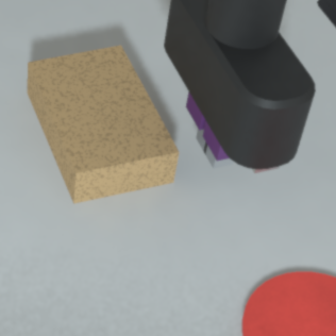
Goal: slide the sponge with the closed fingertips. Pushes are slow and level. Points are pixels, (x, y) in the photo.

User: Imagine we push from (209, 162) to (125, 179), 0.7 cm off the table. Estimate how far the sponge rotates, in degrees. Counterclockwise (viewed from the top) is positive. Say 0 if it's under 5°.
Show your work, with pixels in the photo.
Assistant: In the photo, it goes mostly left.
The center of mass is at (98, 120). Projected to the push's height, it's at (97, 128).
The push's line passes below the center of mass.
Pushing left, below the center of mass, turns it clockwise.
Answer: -30
